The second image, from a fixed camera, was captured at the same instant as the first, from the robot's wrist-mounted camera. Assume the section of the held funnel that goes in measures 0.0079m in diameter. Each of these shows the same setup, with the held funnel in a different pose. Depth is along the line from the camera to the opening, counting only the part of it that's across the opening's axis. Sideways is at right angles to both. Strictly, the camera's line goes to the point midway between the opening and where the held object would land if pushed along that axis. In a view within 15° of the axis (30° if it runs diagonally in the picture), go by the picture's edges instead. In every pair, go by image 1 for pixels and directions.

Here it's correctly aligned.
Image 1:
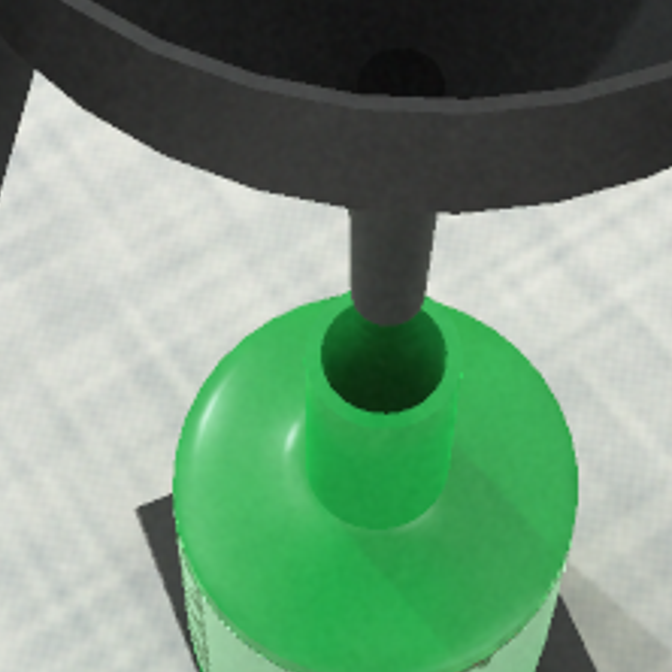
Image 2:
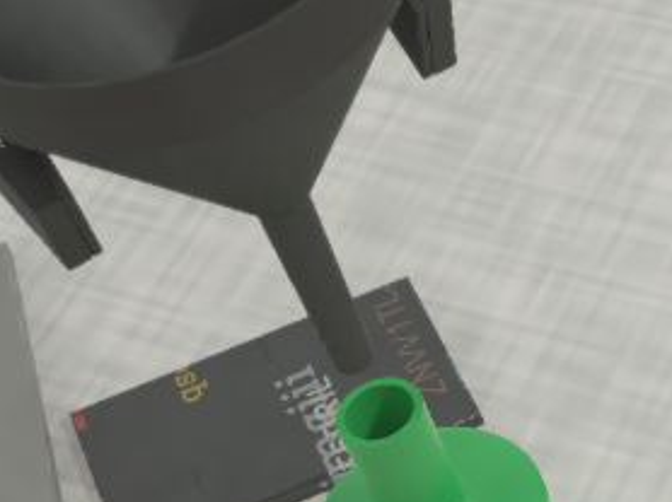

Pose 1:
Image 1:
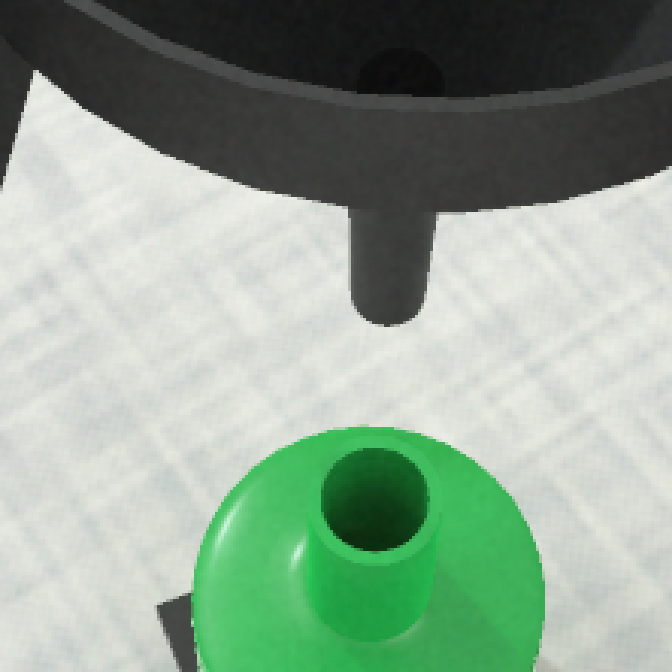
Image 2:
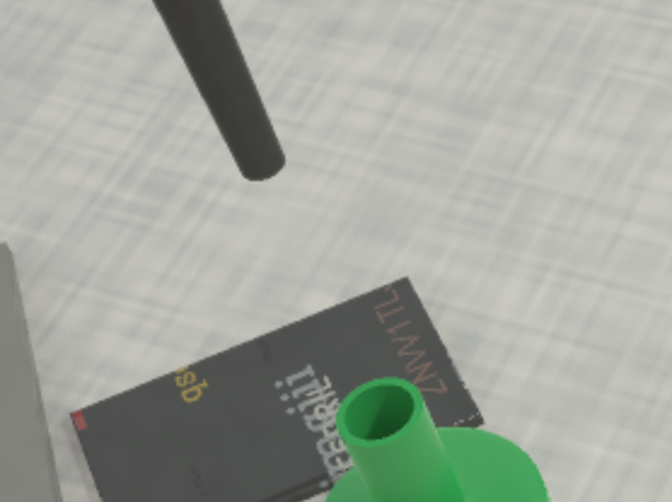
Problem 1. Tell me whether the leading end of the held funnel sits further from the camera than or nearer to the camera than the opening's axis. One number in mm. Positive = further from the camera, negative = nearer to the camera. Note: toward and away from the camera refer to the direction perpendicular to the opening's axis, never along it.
-1.7
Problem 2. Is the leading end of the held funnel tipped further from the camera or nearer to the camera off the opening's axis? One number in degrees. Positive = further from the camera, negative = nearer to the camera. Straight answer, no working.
0
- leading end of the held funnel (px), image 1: (388, 292)

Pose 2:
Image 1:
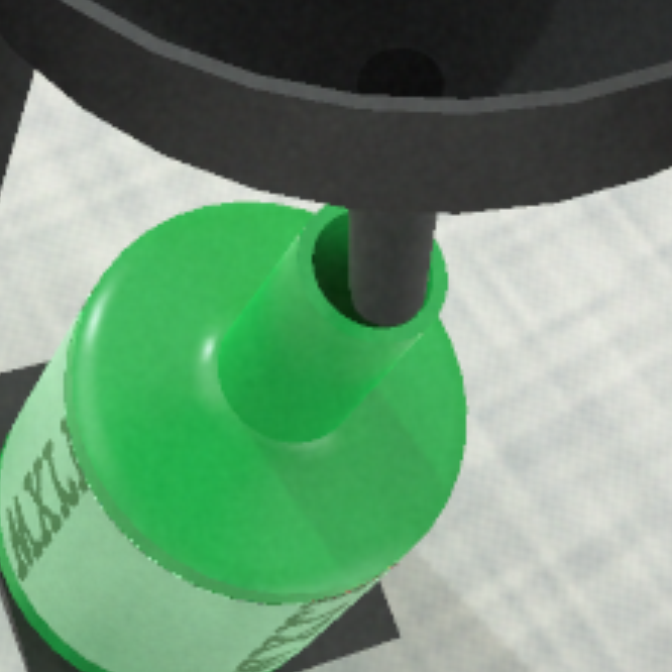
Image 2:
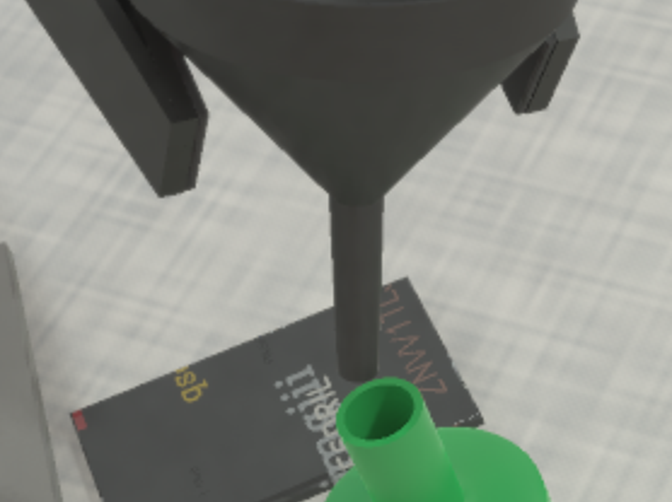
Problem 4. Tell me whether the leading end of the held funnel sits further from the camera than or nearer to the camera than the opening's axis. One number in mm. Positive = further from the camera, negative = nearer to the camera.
-4.3
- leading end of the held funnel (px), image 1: (388, 291)
